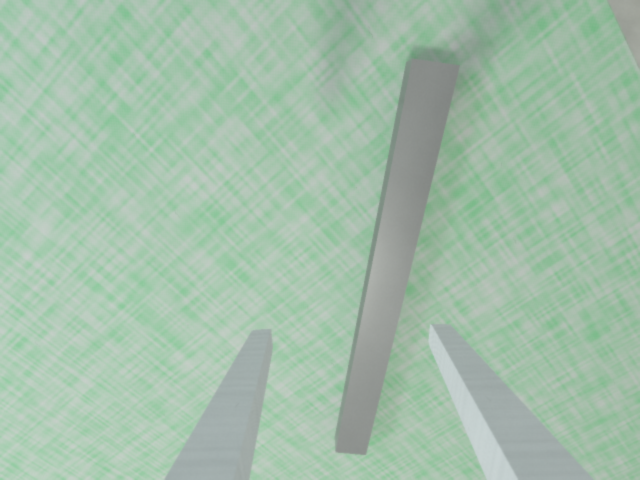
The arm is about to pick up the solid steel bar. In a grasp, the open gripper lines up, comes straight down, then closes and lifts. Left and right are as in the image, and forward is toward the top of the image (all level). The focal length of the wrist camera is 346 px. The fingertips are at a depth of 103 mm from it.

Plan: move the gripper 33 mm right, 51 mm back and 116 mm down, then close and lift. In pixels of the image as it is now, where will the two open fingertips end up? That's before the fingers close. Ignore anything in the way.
(347, 292) and (418, 290)

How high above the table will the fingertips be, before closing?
5 mm

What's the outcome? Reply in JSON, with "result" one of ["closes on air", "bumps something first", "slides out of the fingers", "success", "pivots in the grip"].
{"result": "success"}
